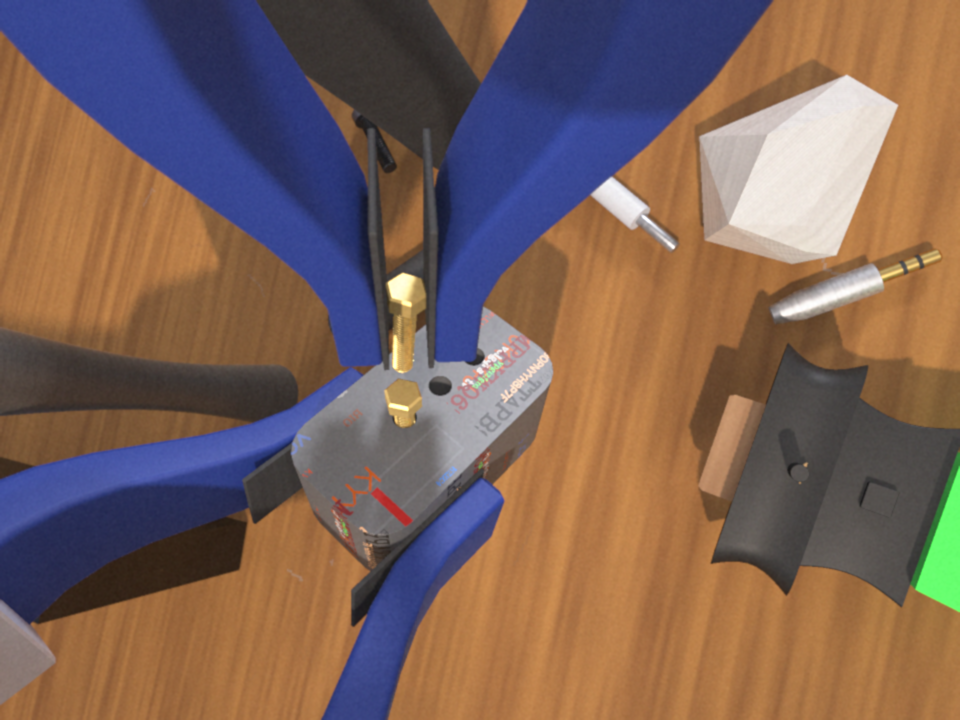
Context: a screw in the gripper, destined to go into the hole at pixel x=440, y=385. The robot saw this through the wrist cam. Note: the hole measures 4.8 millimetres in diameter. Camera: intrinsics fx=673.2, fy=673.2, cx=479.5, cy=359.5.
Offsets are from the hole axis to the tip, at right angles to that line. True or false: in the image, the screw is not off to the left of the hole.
False
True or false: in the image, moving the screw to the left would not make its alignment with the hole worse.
False
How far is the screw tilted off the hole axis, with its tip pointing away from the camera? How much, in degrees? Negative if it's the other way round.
0
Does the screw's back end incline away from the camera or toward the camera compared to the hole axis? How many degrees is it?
0°
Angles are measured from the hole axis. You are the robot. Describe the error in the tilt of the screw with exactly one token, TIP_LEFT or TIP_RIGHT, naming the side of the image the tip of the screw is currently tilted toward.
TIP_LEFT
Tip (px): (402, 364)
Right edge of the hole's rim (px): (452, 385)
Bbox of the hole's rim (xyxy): [428, 375, 452, 395]
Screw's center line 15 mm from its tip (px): (405, 315)
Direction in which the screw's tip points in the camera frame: [-0.12, 0.56, 0.82]
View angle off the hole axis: 31°
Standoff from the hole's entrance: 9.0 mm
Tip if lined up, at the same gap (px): (440, 360)
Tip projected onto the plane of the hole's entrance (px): (404, 389)
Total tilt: 4°
